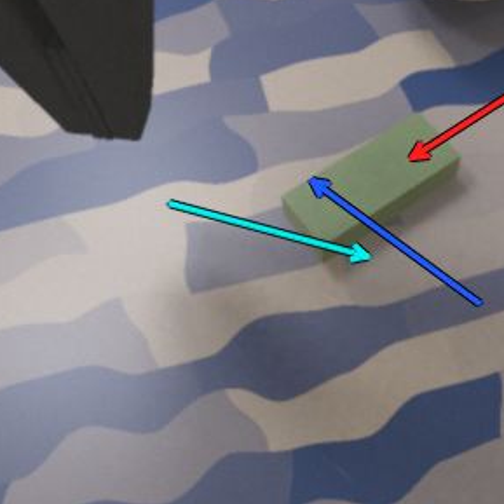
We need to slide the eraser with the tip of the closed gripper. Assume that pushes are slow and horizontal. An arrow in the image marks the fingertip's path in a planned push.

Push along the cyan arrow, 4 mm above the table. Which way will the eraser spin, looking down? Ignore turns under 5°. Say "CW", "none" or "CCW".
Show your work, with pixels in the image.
The push goes from (170, 203) to (366, 256).
In the image, it goes mostly right.
The center of mass is at (371, 185).
The push's line passes below the center of mass.
Pushing right, below the center of mass, turns it counterclockwise.
Answer: CCW
